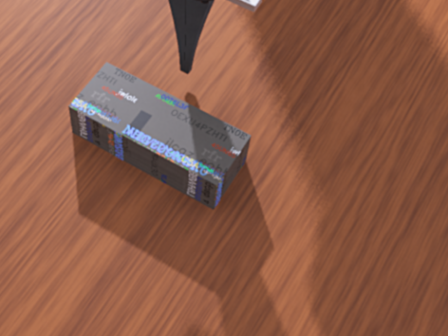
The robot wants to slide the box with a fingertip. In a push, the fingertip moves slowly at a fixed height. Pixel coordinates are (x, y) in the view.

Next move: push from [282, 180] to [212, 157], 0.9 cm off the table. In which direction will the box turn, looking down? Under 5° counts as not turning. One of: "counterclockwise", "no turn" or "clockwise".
no turn
